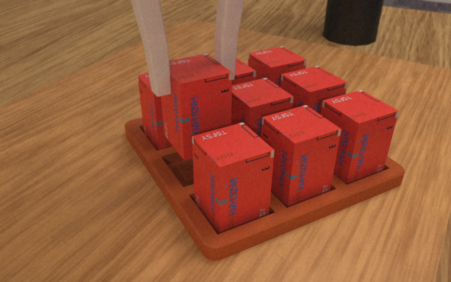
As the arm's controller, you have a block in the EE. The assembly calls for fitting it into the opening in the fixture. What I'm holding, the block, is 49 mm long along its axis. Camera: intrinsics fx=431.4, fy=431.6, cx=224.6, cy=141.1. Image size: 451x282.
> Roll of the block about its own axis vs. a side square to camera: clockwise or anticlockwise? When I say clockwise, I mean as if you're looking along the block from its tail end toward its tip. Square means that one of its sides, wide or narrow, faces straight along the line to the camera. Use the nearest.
anticlockwise
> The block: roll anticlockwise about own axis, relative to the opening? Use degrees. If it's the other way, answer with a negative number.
0.0
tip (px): (196, 140)
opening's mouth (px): (197, 163)
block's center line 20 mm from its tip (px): (195, 112)
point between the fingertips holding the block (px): (194, 84)
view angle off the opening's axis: 54.2 deg
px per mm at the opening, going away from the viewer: 0.9
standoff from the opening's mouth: 16.7 mm
